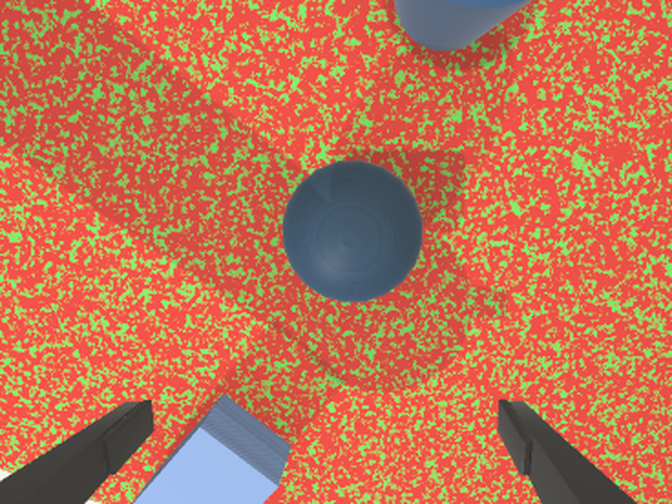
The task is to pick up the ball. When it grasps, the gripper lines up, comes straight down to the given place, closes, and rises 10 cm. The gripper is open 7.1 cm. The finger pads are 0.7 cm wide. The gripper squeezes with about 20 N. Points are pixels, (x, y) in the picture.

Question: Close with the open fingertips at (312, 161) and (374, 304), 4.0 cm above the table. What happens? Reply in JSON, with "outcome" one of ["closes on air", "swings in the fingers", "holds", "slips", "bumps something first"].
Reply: {"outcome": "holds"}
